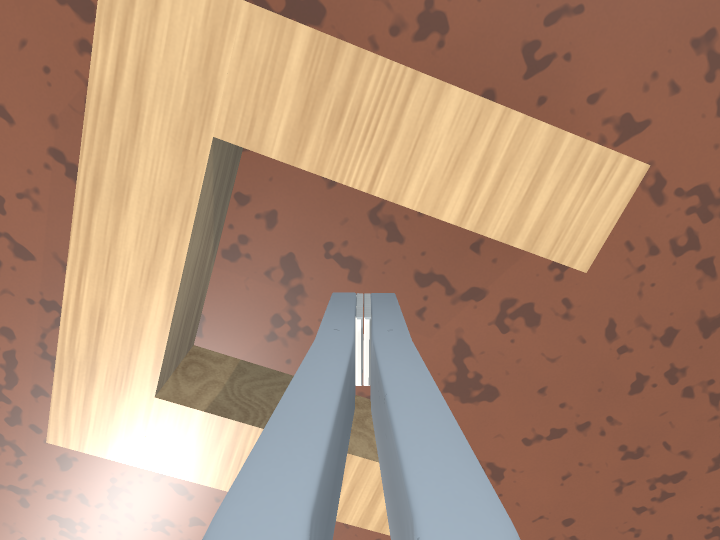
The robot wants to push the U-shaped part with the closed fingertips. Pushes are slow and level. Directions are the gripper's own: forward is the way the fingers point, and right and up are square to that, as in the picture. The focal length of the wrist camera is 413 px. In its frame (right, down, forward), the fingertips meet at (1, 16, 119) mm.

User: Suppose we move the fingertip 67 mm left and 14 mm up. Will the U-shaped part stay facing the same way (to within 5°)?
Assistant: Yes.

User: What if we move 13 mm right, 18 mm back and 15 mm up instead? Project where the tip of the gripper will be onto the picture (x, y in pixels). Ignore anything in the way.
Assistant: (419, 304)

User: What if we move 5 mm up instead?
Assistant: (363, 310)

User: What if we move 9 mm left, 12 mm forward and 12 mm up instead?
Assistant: (333, 269)

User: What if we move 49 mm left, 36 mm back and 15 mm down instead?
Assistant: (139, 461)
